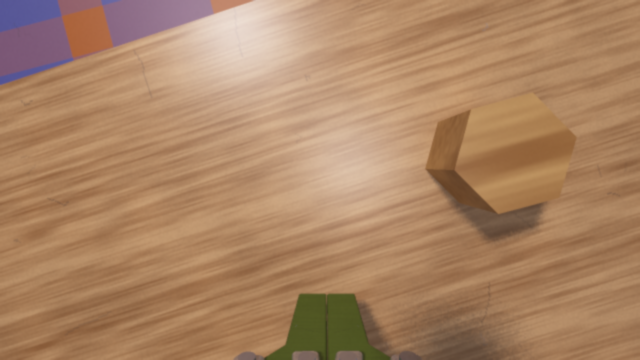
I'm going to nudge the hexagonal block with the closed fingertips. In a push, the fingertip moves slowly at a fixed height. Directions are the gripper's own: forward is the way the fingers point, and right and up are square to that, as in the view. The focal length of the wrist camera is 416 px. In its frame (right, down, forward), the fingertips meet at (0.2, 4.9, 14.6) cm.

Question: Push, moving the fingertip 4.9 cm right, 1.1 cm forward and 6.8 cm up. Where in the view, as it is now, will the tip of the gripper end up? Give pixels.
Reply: (468, 119)

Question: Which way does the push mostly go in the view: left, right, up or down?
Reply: up

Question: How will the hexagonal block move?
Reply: It slides, and turns clockwise by about 55° (seen from above).
